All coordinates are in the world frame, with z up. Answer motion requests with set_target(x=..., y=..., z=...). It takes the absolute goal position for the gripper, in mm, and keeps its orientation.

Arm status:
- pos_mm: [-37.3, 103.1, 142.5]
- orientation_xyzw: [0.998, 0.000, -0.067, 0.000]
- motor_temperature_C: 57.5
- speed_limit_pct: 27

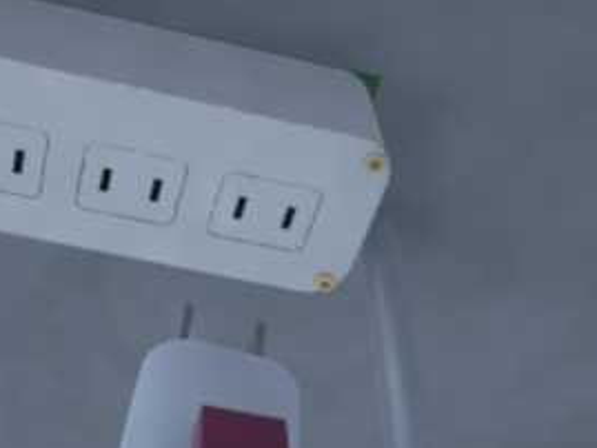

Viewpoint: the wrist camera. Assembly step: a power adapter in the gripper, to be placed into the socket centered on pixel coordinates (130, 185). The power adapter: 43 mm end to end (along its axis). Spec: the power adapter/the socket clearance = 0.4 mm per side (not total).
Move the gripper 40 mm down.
set_target(x=-37.3, y=103.1, z=102.5)
